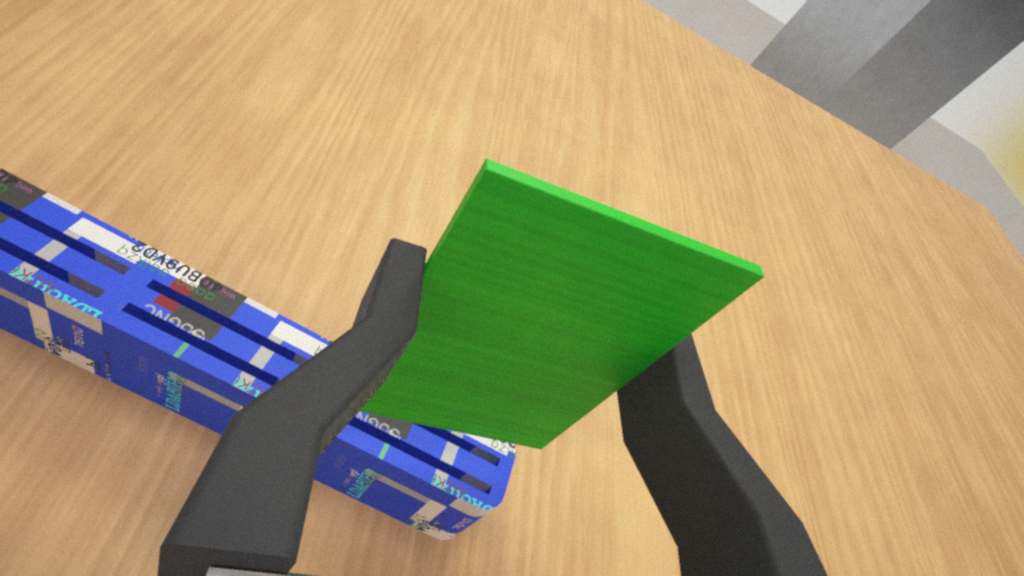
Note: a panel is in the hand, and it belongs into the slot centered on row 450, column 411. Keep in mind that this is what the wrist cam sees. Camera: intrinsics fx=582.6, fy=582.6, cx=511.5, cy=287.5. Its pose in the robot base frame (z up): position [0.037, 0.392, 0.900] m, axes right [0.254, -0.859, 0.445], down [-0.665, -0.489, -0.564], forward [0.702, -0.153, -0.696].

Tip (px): (449, 425)
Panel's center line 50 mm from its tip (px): (531, 337)
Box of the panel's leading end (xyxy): [345, 399, 540, 449]
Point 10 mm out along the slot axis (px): (421, 438)
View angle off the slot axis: 28°
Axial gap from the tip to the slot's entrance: 30.3 mm
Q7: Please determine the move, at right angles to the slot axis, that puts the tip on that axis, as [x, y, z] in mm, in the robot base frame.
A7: [3.5, 2.8, 0.0]
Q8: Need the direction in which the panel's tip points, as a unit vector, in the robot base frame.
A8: [0.00, 0.00, -1.00]
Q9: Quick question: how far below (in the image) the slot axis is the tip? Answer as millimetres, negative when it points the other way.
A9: 4.1
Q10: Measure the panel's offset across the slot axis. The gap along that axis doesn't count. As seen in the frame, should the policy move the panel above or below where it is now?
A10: Above
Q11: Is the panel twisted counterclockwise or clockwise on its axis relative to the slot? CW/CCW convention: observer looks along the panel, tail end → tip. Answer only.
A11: Counterclockwise
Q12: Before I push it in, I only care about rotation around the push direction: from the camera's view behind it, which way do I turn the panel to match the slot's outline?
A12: Clockwise
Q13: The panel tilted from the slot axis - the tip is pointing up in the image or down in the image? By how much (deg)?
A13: 0°
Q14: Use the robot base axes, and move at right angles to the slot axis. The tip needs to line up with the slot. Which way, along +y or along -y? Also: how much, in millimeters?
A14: +y, 2.8 mm
